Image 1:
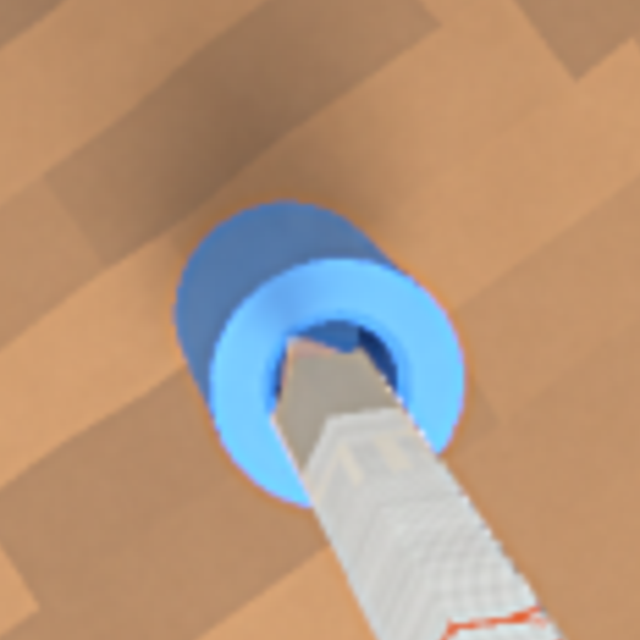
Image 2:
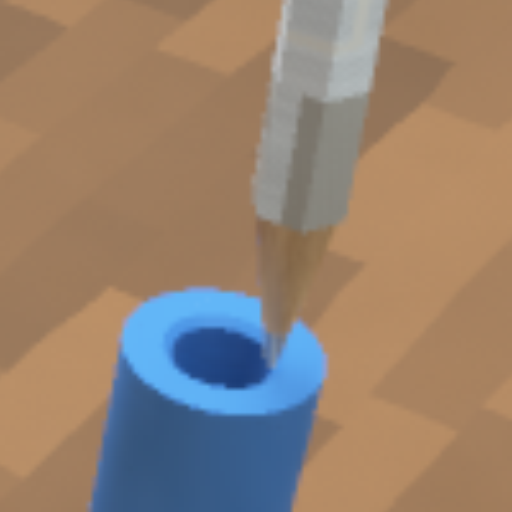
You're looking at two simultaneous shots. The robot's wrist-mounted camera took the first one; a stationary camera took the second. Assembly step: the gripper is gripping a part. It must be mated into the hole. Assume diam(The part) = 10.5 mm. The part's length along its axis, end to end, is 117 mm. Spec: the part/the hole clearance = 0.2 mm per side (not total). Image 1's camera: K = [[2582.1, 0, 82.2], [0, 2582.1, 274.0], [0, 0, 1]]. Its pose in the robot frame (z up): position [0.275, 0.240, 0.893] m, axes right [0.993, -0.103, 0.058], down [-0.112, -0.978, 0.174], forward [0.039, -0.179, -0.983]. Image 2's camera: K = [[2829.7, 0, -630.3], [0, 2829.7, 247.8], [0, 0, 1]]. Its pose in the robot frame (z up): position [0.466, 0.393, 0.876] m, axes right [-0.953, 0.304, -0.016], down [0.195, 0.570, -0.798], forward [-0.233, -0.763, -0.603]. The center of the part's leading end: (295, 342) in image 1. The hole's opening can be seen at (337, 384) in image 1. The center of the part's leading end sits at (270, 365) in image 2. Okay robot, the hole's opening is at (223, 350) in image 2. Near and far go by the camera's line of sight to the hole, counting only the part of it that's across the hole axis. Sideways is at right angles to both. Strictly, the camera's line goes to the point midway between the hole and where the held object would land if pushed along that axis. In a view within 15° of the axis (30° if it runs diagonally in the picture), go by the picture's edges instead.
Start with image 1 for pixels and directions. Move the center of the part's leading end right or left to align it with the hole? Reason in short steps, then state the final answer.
Leading end at (295, 342), hole at (337, 384)
Gap along the axis ≈ 0.2 mm
Pushed straight in, it lands at (294, 341)
Its miss has a component of 43.2 px left
Scale that way ≈ 11.48 px/mm
Offset = 43.2 / 11.48 = 3.8 mm
Answer: right
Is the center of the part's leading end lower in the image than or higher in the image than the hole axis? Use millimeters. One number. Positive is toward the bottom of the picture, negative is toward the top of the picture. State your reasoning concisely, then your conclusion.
Leading end at (295, 342), hole at (337, 384)
Gap along the axis ≈ 0.2 mm
Pushed straight in, it lands at (294, 341)
Its miss has a component of 43.4 px toward the top of the picture
Scale that way ≈ 11.32 px/mm
Offset = 43.4 / 11.32 = 3.8 mm
Answer: -3.8
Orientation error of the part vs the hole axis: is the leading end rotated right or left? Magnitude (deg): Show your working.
Leading end at (295, 342)
50 mm back along its center line: (405, 528)
If it were straight, that would be at (398, 490)
The difference has a component of 7.8 px right
At about 14.73 px/mm, that's 7.8 / 14.73 = 0.5 mm
Its rear end leans asin(0.5 / 50) = 1° that way, so its leading end points left
Answer: 1 degree left
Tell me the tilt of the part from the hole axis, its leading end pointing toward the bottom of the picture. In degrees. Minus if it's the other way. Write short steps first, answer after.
Leading end at (295, 342)
50 mm back along its center line: (405, 528)
If it were straight, that would be at (398, 490)
The difference has a component of 38.9 px toward the bottom of the picture
At about 14.39 px/mm, that's 38.9 / 14.39 = 2.7 mm
Its rear end leans asin(2.7 / 50) = 3° that way, so its leading end points toward the top of the picture
Answer: -3
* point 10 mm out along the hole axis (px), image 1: (356, 410)
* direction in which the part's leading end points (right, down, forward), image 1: [-0.07, -0.23, 0.97]
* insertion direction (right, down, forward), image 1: [-0.06, -0.17, 0.98]
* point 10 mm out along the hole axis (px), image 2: (238, 279)
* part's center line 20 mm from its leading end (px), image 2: (296, 214)
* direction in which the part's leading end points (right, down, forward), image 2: [0.04, 0.83, 0.56]
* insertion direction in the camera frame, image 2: [0.02, 0.80, 0.60]
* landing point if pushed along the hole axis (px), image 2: (270, 367)
